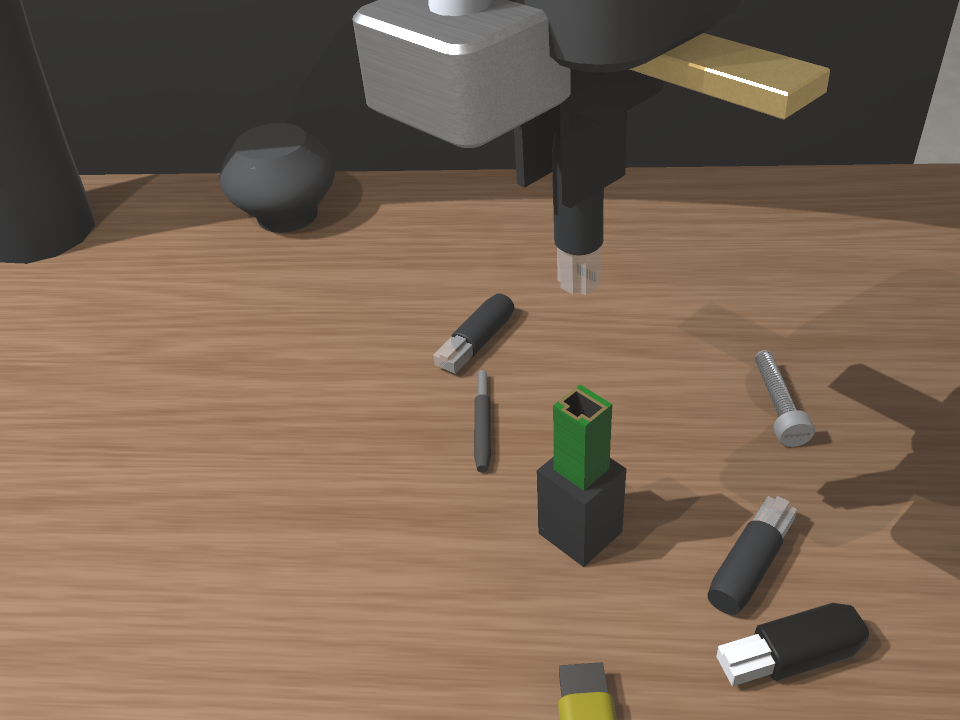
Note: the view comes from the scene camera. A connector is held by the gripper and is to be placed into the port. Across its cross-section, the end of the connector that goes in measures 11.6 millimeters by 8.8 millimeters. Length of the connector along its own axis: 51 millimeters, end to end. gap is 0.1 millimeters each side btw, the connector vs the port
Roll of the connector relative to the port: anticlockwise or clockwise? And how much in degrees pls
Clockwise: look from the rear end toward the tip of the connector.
clockwise, 1°
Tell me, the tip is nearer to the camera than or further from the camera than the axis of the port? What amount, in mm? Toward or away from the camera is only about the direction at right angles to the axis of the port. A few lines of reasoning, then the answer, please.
Tip at (579,283), port at (582,404)
Gap along the axis ≈ 50.4 mm
Pushed straight in, it lands at (577,401)
Its miss has a component of 3.5 px further from the camera
Scale that way ≈ 2.08 px/mm
Offset = 3.5 / 2.08 = 1.7 mm
Answer: further, 1.7 mm
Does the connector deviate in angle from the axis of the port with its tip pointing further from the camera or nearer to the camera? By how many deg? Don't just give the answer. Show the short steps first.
If it were straight, the connector would be seen about 52° from end-on
It's seen about 54° from end-on
Its rear end leans 54 - 52 = 2° further from the camera, so its tip points nearer to the camera
Answer: nearer, 2°
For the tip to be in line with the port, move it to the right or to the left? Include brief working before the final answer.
Tip at (579,283), port at (582,404)
Gap along the axis ≈ 50.4 mm
Pushed straight in, it lands at (577,401)
Its miss has a component of 5.4 px to the left
Scale that way ≈ 2.96 px/mm
Offset = 5.4 / 2.96 = 1.8 mm
Answer: right
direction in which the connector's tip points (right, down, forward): [0.07, 0.76, 0.65]
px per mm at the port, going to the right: 3.0
